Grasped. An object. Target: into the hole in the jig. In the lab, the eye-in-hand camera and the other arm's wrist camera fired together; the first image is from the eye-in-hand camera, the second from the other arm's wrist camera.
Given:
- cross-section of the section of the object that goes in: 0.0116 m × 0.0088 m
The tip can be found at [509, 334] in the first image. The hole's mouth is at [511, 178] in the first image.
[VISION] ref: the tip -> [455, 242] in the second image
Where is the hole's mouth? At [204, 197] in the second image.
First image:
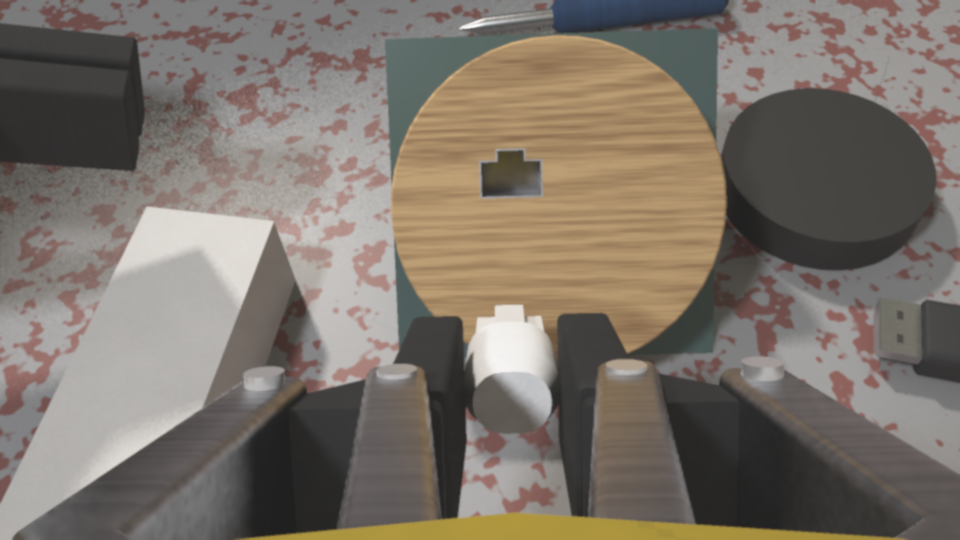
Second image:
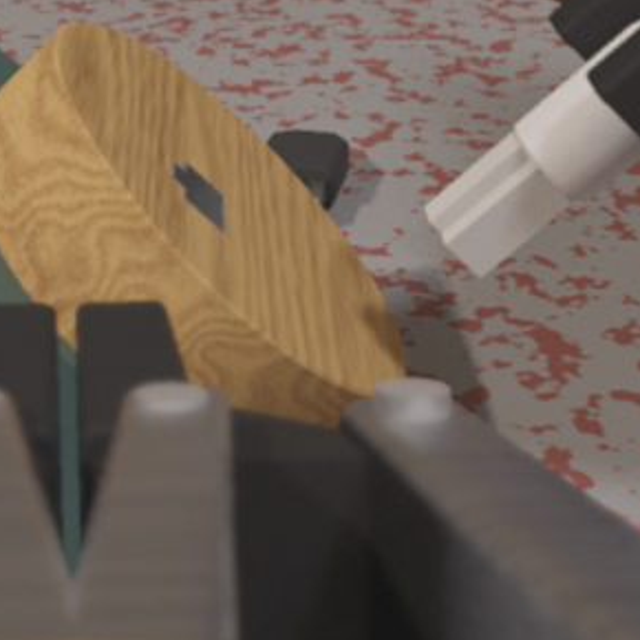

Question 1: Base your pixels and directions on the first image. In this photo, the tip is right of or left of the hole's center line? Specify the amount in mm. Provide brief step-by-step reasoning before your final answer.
Tip at [509, 334], hole at [511, 178]
Gap along the axis ≈ 18.3 mm
Pushed straight in, it lands at [509, 312]
Its miss has a component of 1.1 px left
Scale that way ≈ 4.96 px/mm
Offset = 1.1 / 4.96 = 0.2 mm
Answer: left, 0.2 mm
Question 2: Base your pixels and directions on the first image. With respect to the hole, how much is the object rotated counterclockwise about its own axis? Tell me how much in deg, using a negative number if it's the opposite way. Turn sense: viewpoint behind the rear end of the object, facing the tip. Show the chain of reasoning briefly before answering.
Across its tip, its midline runs from [478, 334] to [541, 333]
Matched to the hole, that would run from [478, 334] to [541, 333]
So it's rolled about 0°
Answer: 0
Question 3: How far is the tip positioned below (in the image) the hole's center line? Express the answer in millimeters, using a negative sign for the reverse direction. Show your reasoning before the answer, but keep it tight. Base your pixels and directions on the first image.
Tip at [509, 334], hole at [511, 178]
Gap along the axis ≈ 18.3 mm
Pushed straight in, it lands at [509, 312]
Its miss has a component of 133.7 px down in the image
Scale that way ≈ 4.91 px/mm
Offset = 133.7 / 4.91 = 27.2 mm
Answer: 27.2
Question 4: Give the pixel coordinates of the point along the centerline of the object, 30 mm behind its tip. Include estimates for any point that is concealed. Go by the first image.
[511, 382]
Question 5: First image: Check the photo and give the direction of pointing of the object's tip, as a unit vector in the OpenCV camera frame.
[0.02, -0.17, 0.99]
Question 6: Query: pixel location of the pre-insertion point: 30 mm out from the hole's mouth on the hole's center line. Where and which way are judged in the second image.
[375, 39]
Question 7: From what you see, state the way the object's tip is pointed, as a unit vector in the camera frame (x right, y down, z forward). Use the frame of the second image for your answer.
[-0.66, 0.65, 0.38]
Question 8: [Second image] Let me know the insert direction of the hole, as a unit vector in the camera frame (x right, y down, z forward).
[-0.66, 0.65, 0.38]
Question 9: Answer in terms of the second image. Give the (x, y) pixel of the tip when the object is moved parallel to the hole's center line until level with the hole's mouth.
[350, 330]
